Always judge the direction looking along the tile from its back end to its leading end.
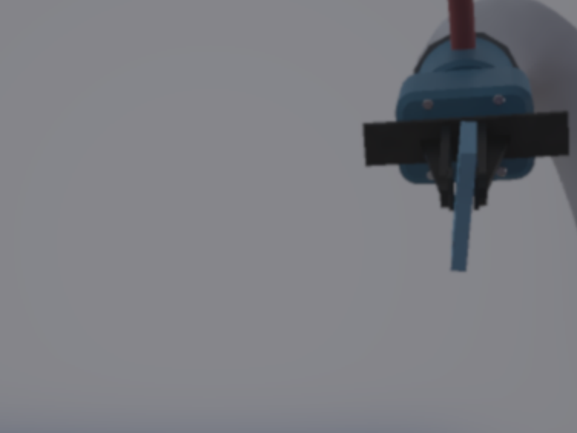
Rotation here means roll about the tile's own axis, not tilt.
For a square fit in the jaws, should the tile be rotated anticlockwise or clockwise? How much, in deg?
clockwise, 7.0 degrees
